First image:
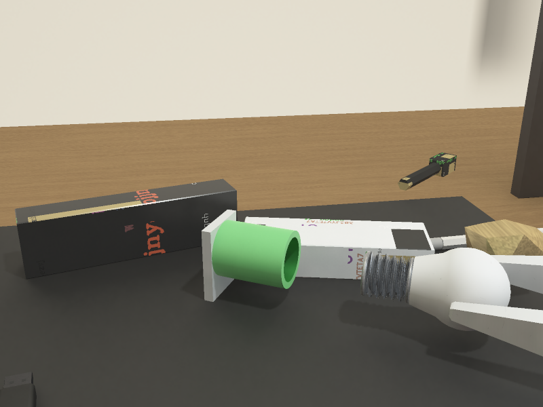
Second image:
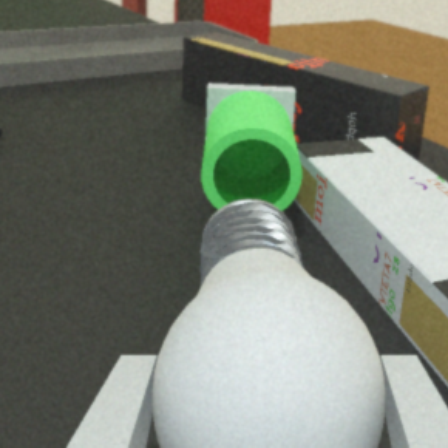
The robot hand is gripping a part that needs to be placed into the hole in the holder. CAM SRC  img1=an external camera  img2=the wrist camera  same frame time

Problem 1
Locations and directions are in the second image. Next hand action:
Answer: Tilt the part's rear end 3 deg left, pivoting on its leading end. Move the part 2.2 mm right and 1.1 mm away from the camera. Then guide it straight in.
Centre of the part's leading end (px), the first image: [364, 273]
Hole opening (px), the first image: [291, 259]
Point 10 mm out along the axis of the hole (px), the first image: [307, 262]
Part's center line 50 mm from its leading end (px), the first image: [458, 287]
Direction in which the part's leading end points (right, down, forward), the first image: [-0.95, -0.12, 0.29]
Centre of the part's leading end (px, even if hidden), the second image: [247, 239]
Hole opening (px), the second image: [251, 175]
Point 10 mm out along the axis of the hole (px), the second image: [252, 188]
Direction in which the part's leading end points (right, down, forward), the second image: [-0.11, -0.27, 0.96]
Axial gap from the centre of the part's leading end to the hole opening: 43.6 mm
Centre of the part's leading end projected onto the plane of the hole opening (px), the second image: [245, 172]
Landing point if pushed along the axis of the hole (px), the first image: [290, 259]
